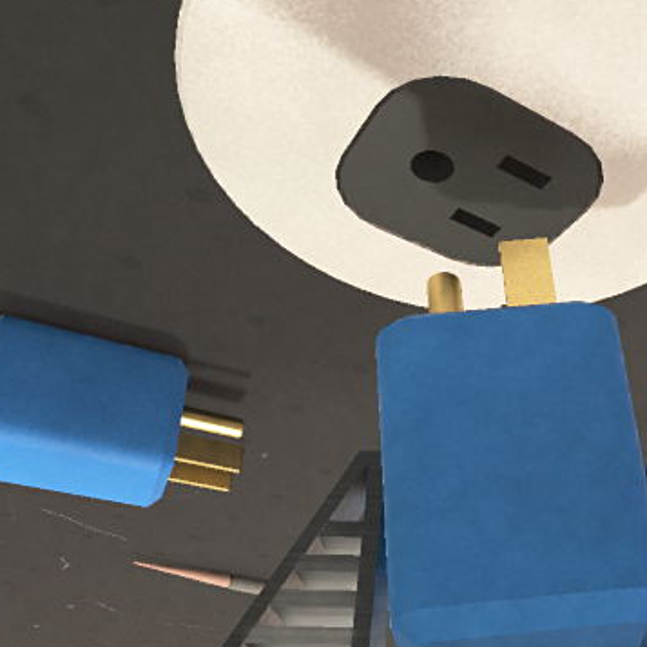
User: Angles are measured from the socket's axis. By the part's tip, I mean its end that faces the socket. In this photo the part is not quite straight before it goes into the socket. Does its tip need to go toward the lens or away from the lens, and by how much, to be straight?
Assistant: Toward the lens, 5°
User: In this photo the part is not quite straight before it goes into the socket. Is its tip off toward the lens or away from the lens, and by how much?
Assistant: Away from the lens, 5°
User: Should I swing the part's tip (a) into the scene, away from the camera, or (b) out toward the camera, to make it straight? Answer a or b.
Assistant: b
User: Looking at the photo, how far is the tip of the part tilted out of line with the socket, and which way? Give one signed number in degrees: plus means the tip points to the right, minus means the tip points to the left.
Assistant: -7°
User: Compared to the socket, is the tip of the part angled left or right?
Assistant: Left.
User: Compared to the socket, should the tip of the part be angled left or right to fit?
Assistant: Right.
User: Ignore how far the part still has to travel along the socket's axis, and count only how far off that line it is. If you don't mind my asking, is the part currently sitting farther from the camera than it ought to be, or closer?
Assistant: farther
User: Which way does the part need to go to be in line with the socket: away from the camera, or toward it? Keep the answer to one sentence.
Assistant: It needs to go toward the camera.
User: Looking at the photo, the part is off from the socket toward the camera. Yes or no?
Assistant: No
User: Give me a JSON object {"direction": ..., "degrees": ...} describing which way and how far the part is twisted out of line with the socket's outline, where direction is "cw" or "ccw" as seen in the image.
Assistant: {"direction": "ccw", "degrees": 34}
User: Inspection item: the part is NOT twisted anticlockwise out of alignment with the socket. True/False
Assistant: False
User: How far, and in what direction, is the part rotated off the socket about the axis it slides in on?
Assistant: 34 degrees counterclockwise
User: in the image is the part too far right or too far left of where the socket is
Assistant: too far right
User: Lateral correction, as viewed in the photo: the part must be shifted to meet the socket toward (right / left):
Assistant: Left
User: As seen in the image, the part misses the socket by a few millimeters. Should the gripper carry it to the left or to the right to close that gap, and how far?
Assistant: To the left, 2.8 mm
